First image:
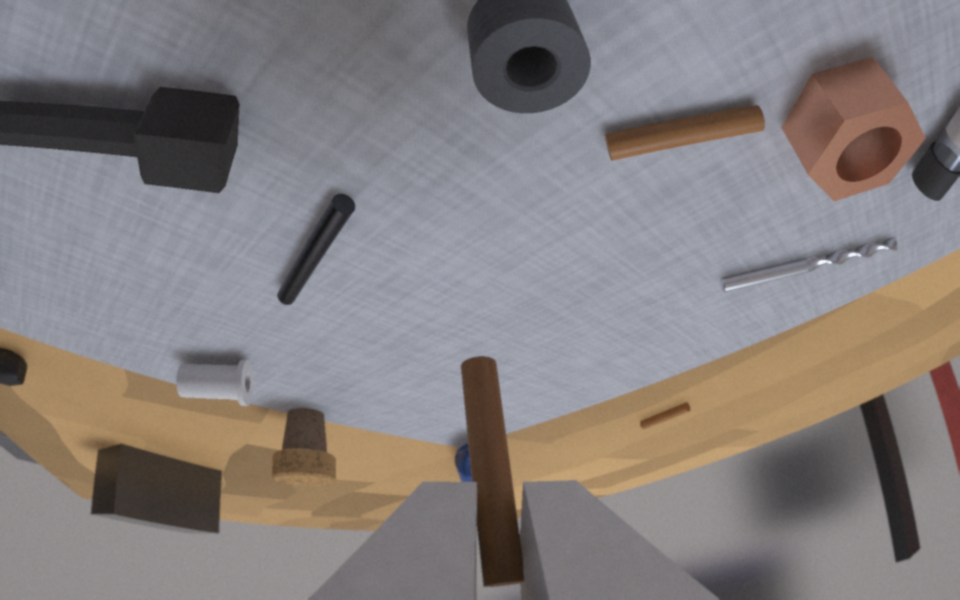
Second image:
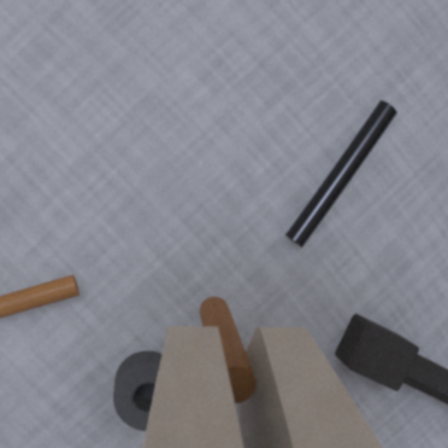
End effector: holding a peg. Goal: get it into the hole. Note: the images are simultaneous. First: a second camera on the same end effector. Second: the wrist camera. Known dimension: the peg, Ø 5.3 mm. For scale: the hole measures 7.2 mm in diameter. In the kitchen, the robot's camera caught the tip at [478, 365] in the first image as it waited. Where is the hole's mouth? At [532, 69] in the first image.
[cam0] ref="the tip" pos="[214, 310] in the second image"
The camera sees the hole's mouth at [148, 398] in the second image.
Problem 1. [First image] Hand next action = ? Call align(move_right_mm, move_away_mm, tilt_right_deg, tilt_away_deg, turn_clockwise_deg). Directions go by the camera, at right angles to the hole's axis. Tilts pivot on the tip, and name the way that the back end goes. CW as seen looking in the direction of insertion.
align(13.1, -26.2, -2, 6, 0)
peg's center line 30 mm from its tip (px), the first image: [503, 574]
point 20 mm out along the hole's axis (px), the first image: [557, 171]
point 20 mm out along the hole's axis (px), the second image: [151, 431]
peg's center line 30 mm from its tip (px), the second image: [235, 381]
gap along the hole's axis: 31.3 mm
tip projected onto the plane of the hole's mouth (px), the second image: [196, 282]
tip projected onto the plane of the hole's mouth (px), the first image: [465, 199]
